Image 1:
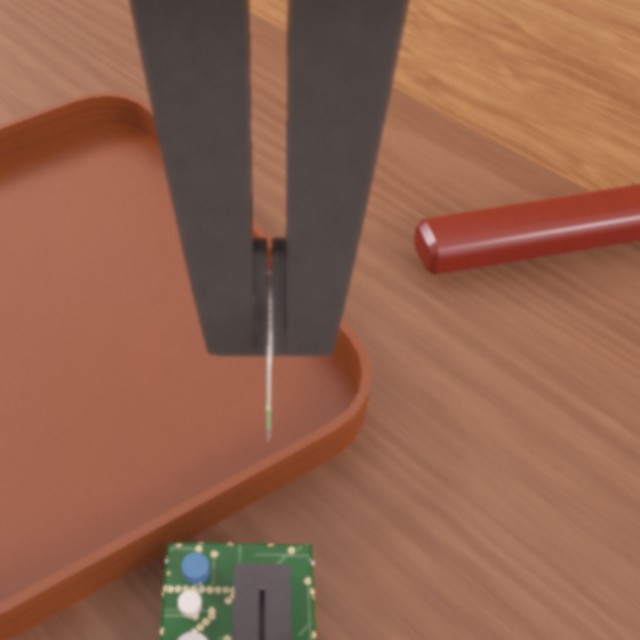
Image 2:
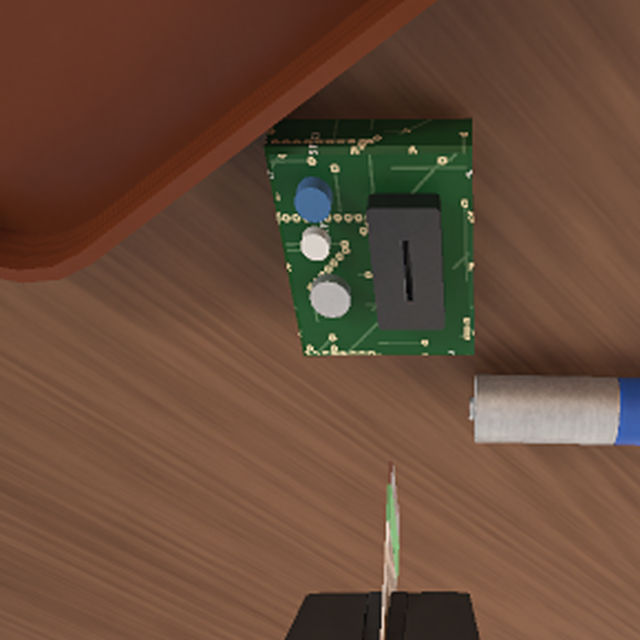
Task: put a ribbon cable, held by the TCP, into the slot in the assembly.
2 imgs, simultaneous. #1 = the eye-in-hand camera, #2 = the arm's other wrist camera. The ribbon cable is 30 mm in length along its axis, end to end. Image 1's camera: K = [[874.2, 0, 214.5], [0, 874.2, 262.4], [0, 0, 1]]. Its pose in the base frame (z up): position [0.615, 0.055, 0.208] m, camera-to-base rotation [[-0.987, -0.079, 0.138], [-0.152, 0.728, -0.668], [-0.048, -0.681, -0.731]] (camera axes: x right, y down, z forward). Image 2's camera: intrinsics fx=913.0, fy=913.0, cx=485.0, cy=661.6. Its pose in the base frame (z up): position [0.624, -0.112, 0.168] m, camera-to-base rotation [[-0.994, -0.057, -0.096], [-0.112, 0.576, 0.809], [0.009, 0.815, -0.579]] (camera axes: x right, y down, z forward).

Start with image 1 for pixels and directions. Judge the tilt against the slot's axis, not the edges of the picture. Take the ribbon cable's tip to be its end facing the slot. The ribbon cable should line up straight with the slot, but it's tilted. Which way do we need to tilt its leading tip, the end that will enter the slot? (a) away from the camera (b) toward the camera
b

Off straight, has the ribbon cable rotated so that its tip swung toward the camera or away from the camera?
Away from the camera

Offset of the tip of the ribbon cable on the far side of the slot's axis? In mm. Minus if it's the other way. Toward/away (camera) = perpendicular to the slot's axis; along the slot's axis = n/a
9.2

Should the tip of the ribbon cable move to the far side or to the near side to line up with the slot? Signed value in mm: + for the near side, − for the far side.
9.2

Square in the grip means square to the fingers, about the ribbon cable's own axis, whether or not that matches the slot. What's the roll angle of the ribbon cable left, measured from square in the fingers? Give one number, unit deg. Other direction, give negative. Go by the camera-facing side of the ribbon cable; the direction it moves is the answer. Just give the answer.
0
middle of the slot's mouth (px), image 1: (262, 615)
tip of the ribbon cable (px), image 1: (268, 412)
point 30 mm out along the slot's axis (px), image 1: (260, 555)
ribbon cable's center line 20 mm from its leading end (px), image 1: (269, 343)
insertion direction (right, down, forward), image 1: [0.05, 0.68, 0.73]
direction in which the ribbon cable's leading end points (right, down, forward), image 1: [0.04, 0.65, 0.76]
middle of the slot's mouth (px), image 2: (407, 273)
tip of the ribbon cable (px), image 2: (394, 493)
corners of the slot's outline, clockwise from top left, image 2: (402, 241), (407, 241), (412, 302), (407, 302)
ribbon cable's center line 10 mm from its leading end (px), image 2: (391, 552)
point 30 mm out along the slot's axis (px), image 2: (399, 379)
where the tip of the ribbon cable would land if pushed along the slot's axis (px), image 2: (413, 222)
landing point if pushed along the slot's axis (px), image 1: (269, 573)
